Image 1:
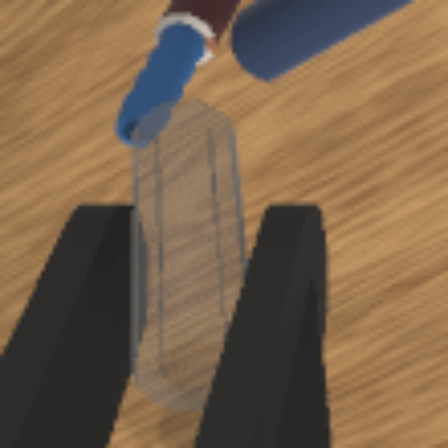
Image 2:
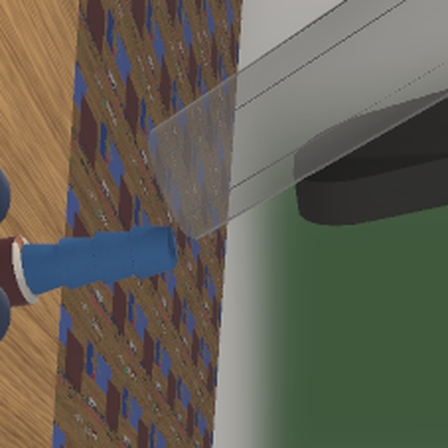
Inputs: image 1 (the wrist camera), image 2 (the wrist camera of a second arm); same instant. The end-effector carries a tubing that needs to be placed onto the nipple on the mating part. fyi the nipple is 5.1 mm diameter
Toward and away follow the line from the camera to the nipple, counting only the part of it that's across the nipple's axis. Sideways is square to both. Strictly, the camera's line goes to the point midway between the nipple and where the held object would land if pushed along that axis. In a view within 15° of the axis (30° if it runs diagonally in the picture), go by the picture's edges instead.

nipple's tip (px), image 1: [134, 131]
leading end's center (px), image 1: [184, 140]
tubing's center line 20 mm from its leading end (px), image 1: [190, 269]
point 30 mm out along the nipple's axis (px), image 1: [20, 337]
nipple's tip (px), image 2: [172, 247]
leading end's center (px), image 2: [174, 187]
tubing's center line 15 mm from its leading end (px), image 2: [311, 102]
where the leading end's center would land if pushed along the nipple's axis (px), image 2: [159, 189]
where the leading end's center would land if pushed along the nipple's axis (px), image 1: [188, 131]
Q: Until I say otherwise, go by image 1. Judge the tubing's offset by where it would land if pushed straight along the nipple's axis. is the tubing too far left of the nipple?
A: no
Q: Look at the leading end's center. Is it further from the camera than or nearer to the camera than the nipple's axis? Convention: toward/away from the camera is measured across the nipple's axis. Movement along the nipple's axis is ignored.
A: nearer
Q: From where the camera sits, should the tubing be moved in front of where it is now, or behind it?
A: behind
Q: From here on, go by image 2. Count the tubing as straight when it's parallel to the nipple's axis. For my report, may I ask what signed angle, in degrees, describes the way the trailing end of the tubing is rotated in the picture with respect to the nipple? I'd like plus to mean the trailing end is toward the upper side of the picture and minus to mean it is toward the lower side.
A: +17°
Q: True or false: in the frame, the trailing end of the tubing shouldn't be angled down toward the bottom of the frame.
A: False
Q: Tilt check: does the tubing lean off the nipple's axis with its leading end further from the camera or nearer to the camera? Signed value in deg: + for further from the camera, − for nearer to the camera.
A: 6
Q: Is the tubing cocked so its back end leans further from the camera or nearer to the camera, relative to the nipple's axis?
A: nearer
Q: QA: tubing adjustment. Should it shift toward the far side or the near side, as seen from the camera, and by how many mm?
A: Far side, 2.4 mm
